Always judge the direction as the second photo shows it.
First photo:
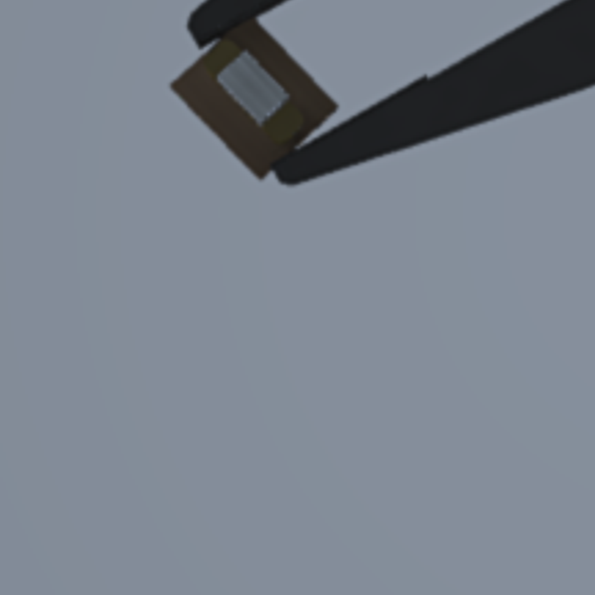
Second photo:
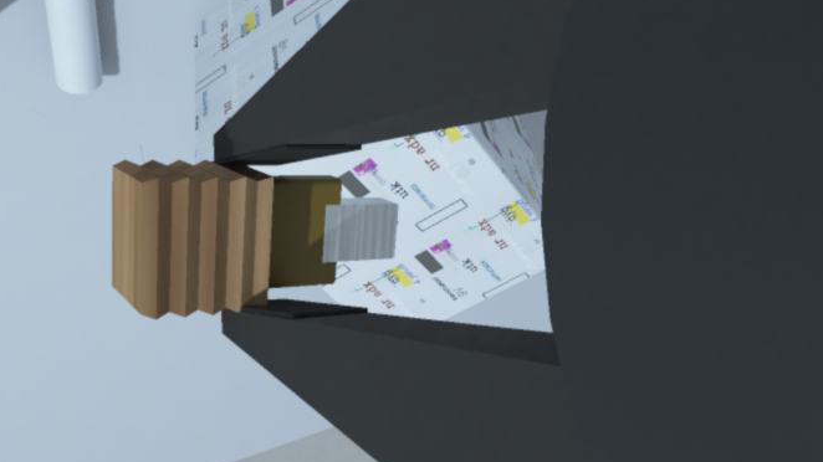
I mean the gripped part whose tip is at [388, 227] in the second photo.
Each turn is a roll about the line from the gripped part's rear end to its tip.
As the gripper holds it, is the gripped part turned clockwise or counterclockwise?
Clockwise
